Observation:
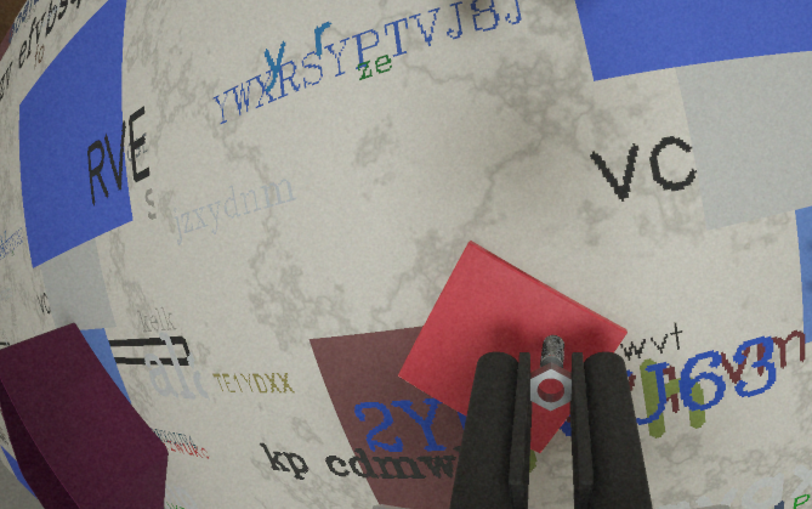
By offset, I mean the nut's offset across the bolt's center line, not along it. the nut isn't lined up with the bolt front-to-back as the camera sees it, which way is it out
back, away from the camera
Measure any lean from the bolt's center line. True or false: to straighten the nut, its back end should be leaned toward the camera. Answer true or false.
false
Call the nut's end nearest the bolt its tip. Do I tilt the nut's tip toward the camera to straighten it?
Yes.
